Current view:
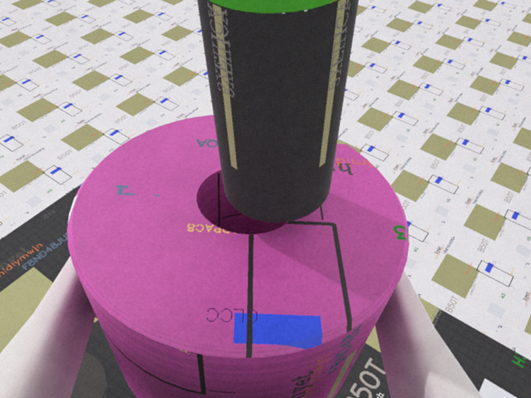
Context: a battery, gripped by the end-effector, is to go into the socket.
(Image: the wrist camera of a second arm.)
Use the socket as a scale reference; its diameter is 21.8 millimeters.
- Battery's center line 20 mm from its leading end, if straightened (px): (288, 85)
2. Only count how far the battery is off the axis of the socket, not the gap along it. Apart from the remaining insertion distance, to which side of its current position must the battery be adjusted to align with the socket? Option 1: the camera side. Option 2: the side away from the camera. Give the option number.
2
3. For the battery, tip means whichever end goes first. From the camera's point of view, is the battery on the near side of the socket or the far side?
The near side.
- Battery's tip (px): (276, 183)
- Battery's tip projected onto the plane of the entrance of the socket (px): (273, 207)
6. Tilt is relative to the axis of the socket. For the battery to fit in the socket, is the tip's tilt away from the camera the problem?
Yes
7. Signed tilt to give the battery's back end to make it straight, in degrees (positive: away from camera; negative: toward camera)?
+5°
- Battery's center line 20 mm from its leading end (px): (277, 91)
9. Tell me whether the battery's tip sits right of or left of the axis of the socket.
Right
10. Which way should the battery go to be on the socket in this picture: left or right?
left
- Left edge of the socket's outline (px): (197, 192)
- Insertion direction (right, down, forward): [-0.04, 0.63, 0.78]
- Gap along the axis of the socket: 6.3 mm
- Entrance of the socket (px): (247, 197)
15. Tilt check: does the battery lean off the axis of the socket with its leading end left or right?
Right
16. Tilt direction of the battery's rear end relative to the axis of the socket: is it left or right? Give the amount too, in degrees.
5° left
